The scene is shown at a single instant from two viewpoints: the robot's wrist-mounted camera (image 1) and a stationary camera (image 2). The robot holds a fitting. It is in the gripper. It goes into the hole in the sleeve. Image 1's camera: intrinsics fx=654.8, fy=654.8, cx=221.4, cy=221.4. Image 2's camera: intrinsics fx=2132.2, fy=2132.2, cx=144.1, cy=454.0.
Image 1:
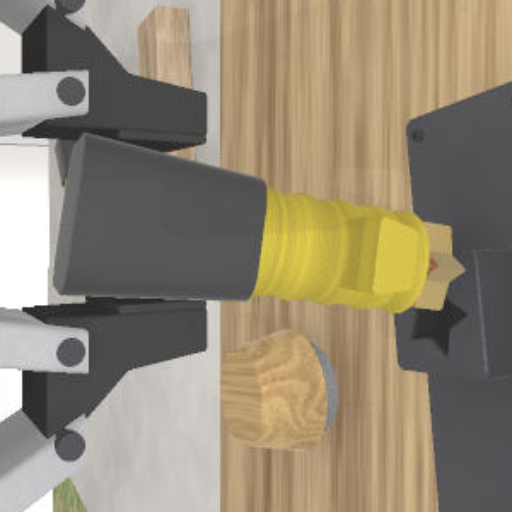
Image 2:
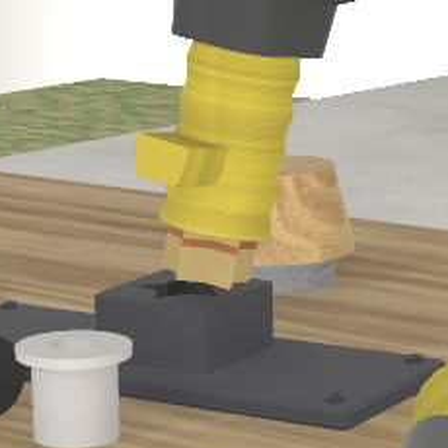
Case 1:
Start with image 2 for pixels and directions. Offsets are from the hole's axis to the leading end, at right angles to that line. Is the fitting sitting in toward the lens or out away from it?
in

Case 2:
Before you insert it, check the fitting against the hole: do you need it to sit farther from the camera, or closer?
Farther

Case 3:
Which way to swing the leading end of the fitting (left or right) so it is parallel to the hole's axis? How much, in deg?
11° right

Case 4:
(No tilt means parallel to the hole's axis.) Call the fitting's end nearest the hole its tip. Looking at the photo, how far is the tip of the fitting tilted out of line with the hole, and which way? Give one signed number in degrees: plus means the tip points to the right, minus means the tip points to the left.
-11°

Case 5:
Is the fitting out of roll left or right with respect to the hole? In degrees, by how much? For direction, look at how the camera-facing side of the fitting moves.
7° left

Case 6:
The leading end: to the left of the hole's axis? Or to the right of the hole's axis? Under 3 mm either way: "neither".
right

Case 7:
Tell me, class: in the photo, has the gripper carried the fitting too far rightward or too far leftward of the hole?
It has carried it too far rightward.
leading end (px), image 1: x=438, y=267
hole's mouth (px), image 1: x=433, y=314
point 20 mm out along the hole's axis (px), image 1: x=362, y=320
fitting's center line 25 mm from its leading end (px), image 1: x=337, y=253
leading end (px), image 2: x=204, y=277
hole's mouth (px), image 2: x=184, y=287
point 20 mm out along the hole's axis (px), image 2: x=182, y=192
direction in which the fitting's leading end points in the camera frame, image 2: [-0.17, 0.94, 0.29]
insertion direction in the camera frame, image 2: [0.03, 0.95, 0.30]
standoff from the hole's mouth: 4.9 mm
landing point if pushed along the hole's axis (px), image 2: x=205, y=300
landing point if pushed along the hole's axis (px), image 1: x=455, y=266
